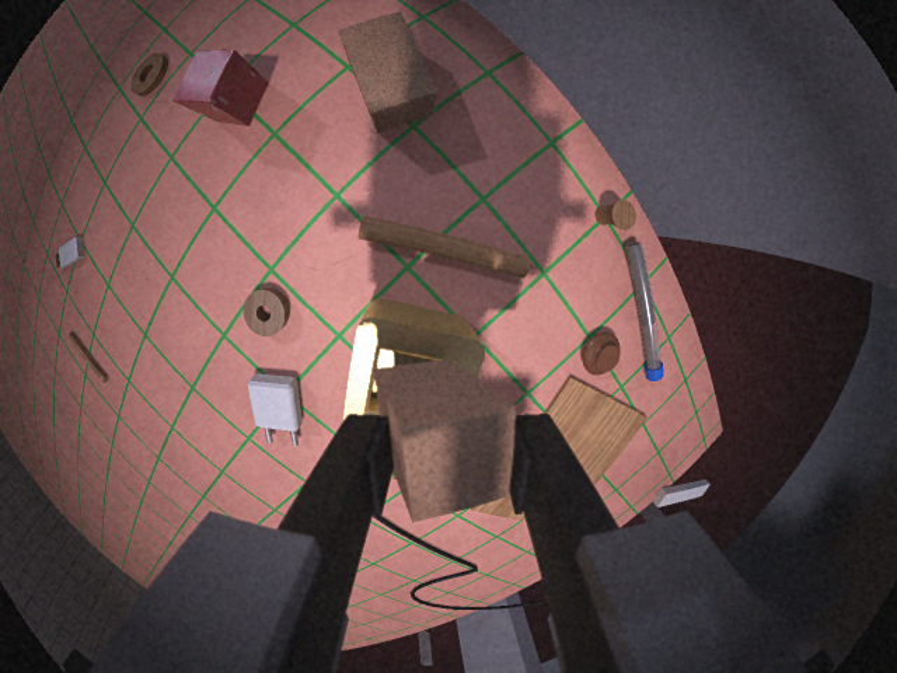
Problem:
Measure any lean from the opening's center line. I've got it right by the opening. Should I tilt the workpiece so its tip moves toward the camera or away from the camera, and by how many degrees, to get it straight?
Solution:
Tip toward the camera, 8°
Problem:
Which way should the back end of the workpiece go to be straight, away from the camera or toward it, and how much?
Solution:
Away from the camera, 8 degrees.
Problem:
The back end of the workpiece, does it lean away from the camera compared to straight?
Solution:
No
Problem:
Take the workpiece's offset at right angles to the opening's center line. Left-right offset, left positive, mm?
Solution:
-2.9 mm
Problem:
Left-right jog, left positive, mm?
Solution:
2.9 mm
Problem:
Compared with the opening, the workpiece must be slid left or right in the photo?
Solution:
Left
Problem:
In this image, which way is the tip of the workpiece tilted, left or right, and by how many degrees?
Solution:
Left, 13 degrees
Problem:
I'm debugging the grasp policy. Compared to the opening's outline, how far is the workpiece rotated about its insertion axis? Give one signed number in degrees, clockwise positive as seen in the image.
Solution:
-15°
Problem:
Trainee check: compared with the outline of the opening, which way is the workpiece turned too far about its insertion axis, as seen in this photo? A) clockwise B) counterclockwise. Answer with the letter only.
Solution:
B
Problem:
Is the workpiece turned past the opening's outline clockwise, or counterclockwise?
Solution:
counterclockwise
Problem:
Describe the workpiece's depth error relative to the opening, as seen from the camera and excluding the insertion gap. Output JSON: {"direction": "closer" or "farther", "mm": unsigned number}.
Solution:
{"direction": "closer", "mm": 3.7}
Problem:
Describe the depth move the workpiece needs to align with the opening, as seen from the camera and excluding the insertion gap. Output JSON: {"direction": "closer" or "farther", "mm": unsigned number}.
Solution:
{"direction": "farther", "mm": 3.7}
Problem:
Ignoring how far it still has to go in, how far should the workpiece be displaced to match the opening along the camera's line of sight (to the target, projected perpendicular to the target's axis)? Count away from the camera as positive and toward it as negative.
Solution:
+3.7 mm
